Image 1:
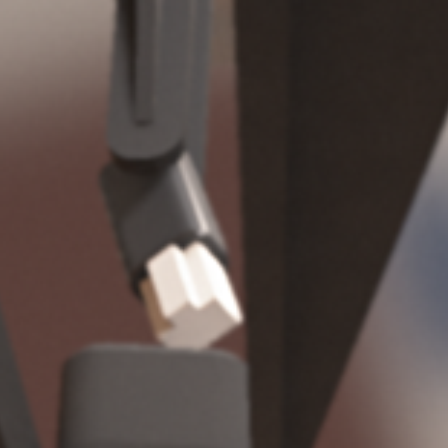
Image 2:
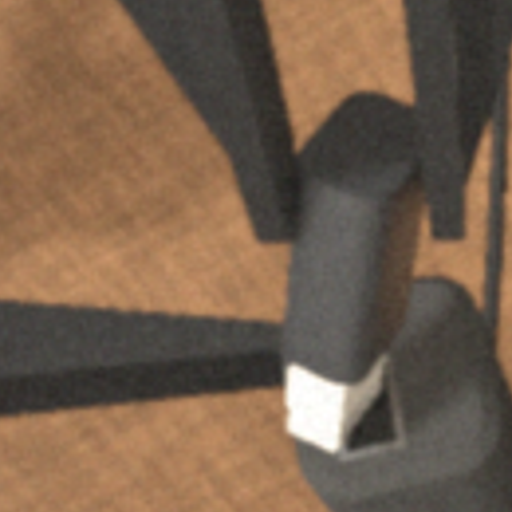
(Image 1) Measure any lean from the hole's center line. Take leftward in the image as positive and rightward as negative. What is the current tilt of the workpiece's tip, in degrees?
-13°
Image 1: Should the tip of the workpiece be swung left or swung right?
It should be swung left.
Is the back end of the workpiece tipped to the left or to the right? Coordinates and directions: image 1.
left
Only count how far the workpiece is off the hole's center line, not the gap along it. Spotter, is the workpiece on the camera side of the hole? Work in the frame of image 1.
Yes
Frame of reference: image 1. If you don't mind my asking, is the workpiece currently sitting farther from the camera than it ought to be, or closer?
closer
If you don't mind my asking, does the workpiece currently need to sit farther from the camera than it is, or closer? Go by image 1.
farther
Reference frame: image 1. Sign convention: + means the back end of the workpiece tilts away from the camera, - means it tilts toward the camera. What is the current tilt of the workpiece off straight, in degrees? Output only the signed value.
+21
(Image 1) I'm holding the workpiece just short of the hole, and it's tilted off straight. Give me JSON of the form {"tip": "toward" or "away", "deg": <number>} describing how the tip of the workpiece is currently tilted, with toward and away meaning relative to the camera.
{"tip": "toward", "deg": 21}
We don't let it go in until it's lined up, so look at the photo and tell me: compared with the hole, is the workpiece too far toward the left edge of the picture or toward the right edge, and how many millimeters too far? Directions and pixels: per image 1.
Toward the right edge, 3 mm
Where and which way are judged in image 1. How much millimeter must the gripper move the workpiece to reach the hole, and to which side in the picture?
3 mm to the left
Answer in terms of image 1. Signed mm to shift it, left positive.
3 mm
